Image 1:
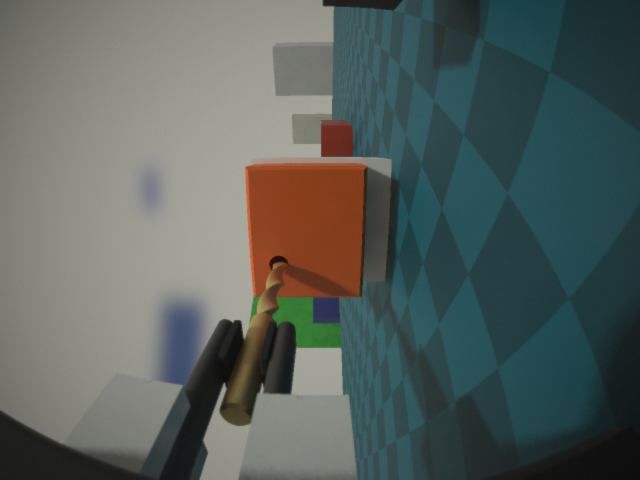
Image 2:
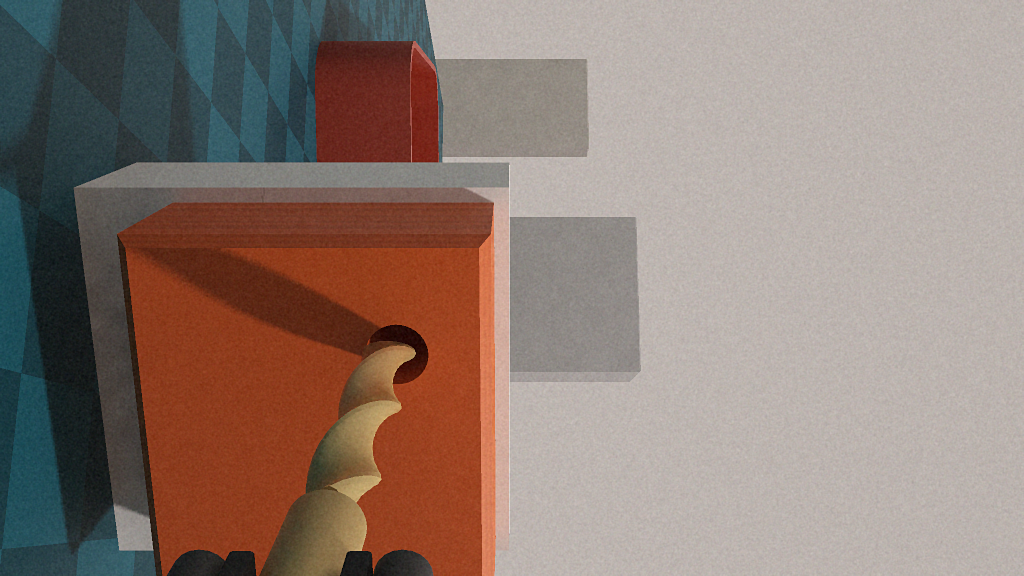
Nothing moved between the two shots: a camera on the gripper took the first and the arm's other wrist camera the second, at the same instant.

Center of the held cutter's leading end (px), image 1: (281, 266)
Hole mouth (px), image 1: (278, 265)
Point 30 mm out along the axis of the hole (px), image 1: (268, 296)
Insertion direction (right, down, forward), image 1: [0.00, -0.29, 0.96]
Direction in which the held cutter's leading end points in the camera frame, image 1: [0.00, -0.29, 0.96]
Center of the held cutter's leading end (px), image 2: (389, 352)
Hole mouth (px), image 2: (396, 354)
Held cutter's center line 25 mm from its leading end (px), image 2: (362, 427)
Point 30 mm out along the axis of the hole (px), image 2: (365, 449)
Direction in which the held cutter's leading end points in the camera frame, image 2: [0.00, -0.27, 0.96]
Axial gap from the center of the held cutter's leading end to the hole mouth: 0 mm
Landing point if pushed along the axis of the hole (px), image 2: (389, 351)
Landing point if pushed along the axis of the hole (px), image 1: (281, 265)
